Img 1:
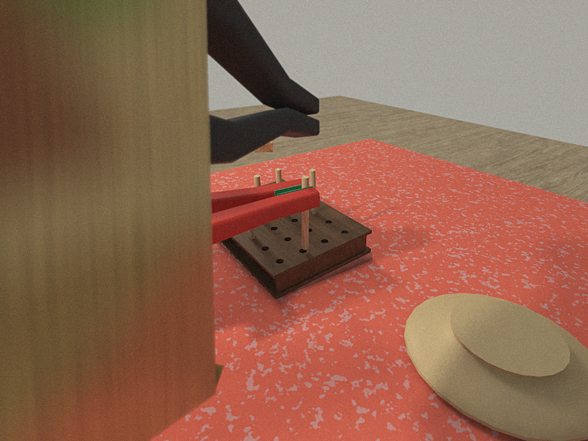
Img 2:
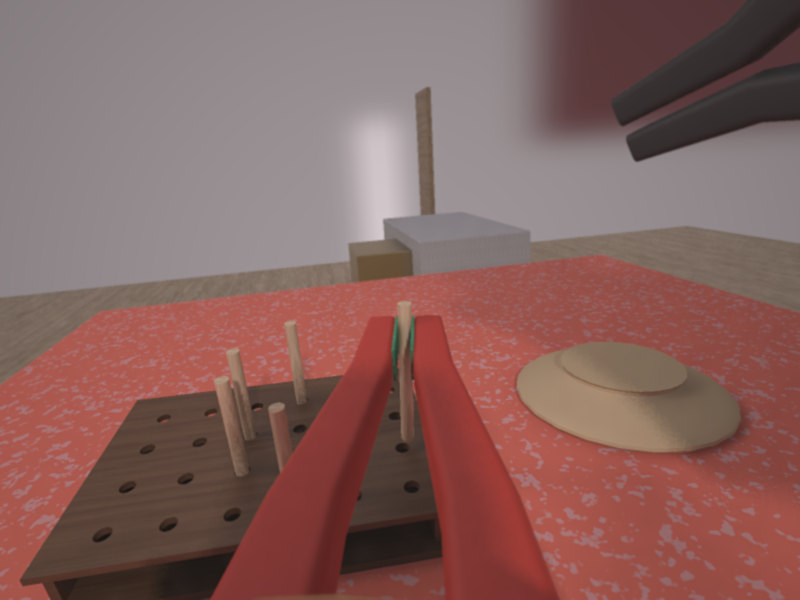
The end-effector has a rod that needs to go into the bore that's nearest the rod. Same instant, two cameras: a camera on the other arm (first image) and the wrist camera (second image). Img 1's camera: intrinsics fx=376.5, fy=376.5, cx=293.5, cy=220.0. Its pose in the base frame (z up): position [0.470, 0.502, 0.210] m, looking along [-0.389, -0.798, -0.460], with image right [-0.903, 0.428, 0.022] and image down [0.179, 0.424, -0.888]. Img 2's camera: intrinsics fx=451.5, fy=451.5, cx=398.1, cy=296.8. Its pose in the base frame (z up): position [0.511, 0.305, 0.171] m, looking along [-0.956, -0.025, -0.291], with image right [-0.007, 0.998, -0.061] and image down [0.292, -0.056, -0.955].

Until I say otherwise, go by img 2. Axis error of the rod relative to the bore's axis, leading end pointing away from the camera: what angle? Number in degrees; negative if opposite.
-2
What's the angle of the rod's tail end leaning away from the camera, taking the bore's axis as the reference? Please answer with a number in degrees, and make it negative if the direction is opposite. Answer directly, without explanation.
2
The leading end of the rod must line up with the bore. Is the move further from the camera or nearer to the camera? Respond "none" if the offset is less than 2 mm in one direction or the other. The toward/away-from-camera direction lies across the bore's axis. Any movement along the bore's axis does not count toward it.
none
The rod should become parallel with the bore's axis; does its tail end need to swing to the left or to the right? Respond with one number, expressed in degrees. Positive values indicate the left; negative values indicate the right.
1
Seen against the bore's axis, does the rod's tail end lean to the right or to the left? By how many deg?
right, 1°
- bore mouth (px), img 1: (302, 250)
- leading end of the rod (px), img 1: (305, 249)
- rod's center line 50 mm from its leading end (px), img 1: (305, 184)
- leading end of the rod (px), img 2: (407, 440)
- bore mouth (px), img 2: (402, 447)
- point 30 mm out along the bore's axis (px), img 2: (398, 380)
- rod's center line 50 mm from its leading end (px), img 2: (404, 319)
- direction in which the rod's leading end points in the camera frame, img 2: [0.03, 0.94, 0.34]
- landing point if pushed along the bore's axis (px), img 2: (407, 446)
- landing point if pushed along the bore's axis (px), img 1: (305, 252)
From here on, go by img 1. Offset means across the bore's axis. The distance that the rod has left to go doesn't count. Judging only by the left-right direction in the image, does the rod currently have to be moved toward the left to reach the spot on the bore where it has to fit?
Yes
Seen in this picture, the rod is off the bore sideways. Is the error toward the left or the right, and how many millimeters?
Toward the right, 2 mm
